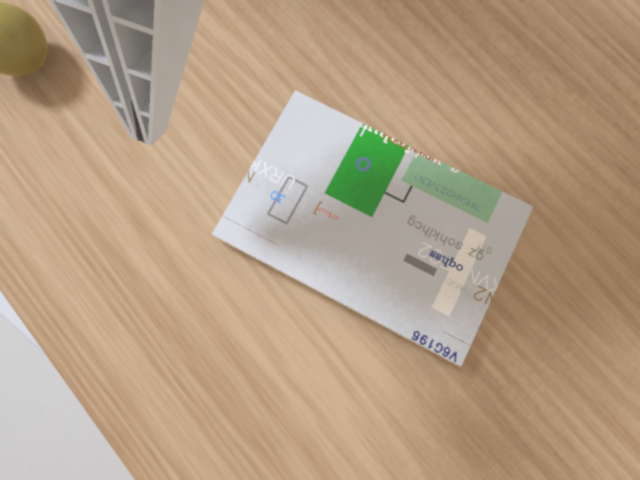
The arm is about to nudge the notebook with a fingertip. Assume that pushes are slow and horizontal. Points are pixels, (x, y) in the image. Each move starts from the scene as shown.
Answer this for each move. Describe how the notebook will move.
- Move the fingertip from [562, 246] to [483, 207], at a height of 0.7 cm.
It slides, and turns counterclockwise by about 10° (seen from above).
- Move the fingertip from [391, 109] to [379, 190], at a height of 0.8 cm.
It slides along with almost no turn.
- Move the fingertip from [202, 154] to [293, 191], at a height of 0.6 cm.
It slides along with almost no turn.
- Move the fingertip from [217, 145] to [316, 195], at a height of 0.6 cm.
It slides along with almost no turn.
